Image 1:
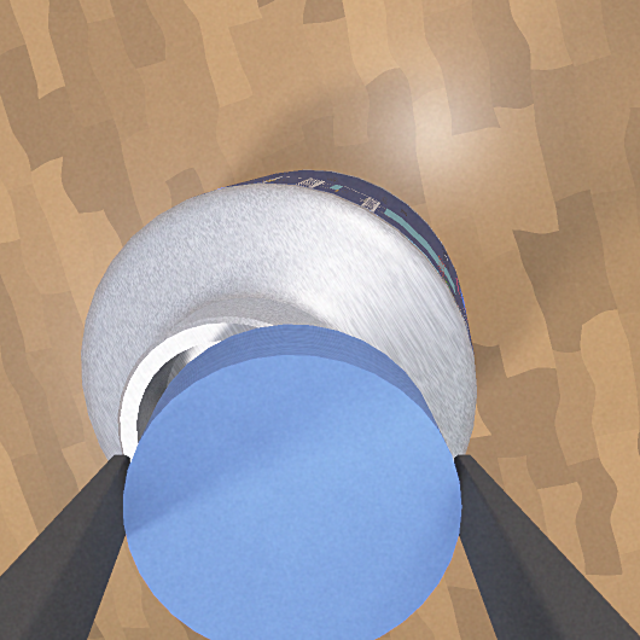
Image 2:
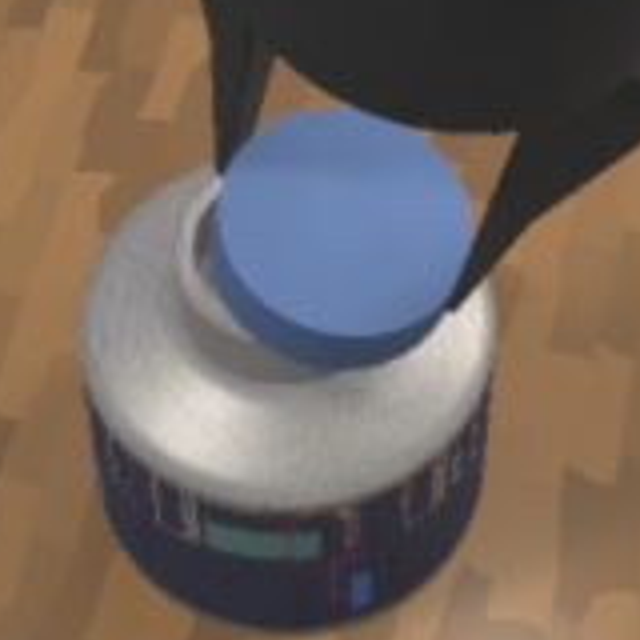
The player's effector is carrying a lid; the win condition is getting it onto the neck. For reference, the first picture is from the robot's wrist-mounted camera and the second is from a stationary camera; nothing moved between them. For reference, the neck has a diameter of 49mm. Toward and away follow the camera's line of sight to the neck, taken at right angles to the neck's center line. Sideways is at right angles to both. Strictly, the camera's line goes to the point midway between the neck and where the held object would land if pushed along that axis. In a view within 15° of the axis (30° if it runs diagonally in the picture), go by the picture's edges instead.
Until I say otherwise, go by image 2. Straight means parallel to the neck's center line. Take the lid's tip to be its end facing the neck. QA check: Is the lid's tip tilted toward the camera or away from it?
The tip is tilted 6° away from the camera.
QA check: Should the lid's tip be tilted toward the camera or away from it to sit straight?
The tip should be tilted 6° toward the camera.
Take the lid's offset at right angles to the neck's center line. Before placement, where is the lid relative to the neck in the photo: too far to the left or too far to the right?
It's too far to the right.
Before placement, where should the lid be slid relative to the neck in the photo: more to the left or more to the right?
It should be slid more to the left.
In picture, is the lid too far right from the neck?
Yes
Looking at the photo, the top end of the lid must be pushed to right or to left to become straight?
left
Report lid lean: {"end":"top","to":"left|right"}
{"end":"top","to":"right"}
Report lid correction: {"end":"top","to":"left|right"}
{"end":"top","to":"left"}
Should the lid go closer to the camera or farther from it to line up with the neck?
Farther
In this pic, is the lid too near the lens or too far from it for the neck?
Too near
